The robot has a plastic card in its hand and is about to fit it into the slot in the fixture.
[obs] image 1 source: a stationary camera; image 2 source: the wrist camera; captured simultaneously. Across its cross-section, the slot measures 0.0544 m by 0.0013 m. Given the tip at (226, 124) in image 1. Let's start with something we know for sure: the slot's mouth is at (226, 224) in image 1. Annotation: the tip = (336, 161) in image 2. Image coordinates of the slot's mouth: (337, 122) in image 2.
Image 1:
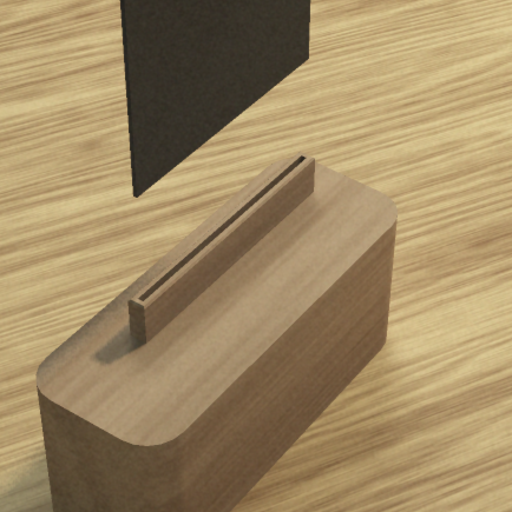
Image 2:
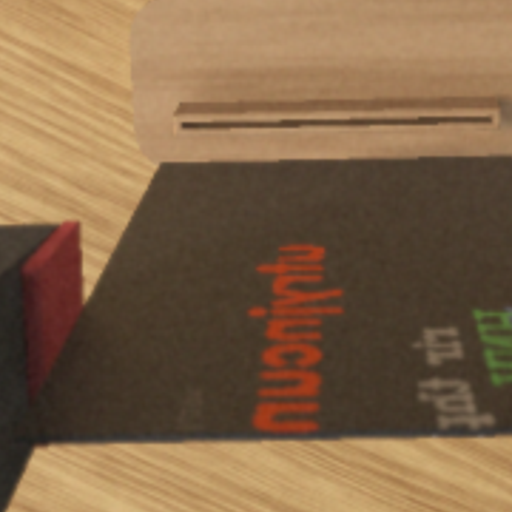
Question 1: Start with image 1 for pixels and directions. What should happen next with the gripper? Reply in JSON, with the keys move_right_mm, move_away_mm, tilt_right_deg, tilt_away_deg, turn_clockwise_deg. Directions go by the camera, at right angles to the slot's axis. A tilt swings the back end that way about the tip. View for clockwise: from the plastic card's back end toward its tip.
{"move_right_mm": 0.0, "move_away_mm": -0.1, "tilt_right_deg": 0, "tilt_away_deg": 0, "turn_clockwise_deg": 0}

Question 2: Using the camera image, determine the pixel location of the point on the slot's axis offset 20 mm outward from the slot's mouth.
(226, 146)

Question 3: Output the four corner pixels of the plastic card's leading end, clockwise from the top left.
(138, 192), (301, 61), (304, 62), (142, 194)

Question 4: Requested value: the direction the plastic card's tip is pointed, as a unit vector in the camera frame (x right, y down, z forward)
[-0.08, 0.72, 0.68]

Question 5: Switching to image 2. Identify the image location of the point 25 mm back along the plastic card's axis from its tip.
(336, 211)

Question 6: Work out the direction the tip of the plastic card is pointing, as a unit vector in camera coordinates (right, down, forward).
[0.00, -0.20, 0.98]

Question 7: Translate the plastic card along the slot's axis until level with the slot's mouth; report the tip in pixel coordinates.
(336, 122)

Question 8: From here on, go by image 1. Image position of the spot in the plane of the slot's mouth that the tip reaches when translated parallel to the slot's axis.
(227, 224)
